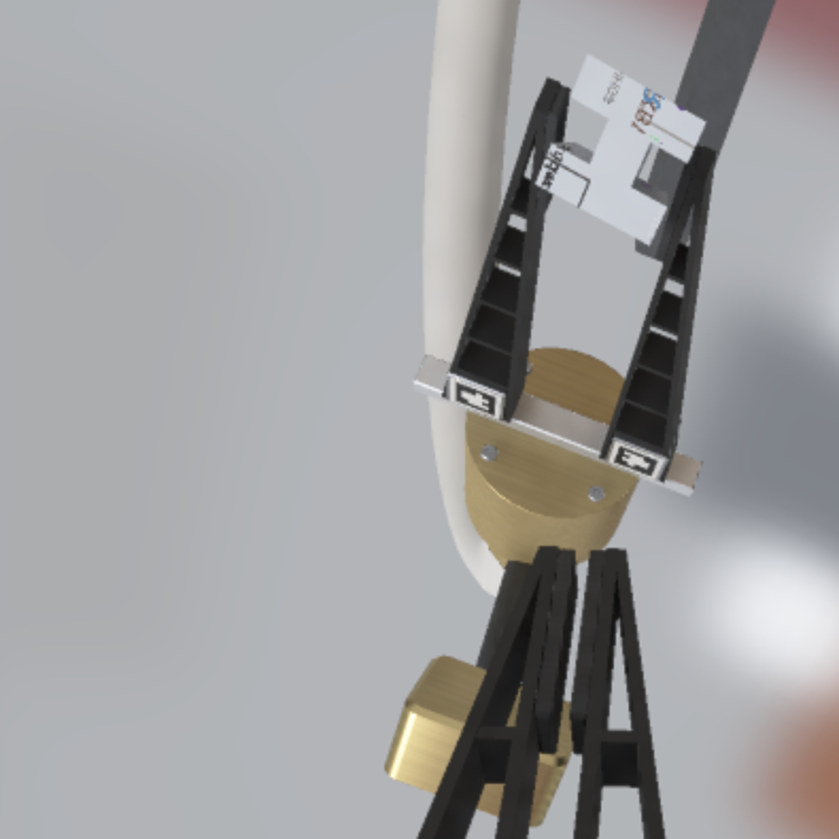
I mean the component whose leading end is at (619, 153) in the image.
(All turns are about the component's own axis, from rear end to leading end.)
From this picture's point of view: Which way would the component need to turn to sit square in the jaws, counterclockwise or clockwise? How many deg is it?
counterclockwise, 6°
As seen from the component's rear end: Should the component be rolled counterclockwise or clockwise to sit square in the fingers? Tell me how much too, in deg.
clockwise, 6°
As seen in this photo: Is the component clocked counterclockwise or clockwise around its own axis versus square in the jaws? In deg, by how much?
clockwise, 6°
